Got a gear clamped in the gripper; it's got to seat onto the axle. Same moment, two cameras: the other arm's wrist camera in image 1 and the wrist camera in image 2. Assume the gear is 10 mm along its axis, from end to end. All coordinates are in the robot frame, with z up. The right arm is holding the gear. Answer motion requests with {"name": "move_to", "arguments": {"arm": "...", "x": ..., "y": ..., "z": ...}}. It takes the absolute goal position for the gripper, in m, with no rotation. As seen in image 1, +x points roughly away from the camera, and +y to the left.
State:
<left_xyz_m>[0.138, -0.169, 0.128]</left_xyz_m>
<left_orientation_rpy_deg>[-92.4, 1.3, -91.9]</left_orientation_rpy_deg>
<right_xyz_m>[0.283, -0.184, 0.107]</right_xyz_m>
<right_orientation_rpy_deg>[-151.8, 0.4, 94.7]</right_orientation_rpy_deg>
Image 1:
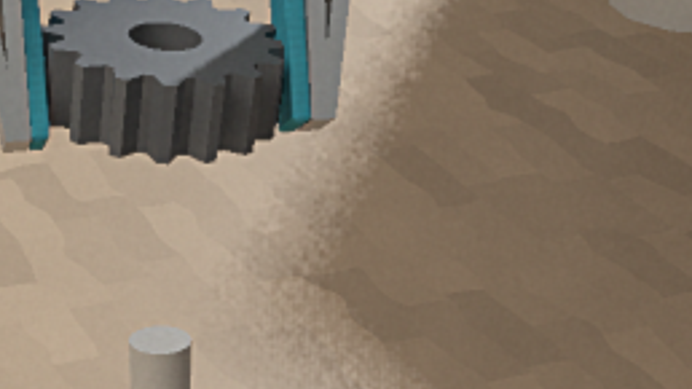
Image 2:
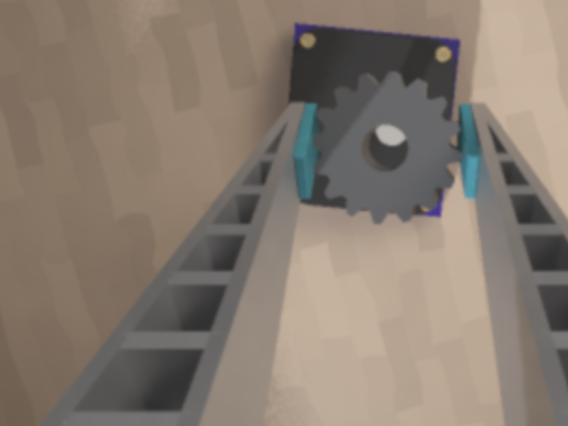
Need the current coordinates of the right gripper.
[0.283, -0.184, 0.107]
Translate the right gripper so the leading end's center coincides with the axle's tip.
{"name": "move_to", "arguments": {"arm": "right", "x": 0.282, "y": -0.184, "z": 0.074}}
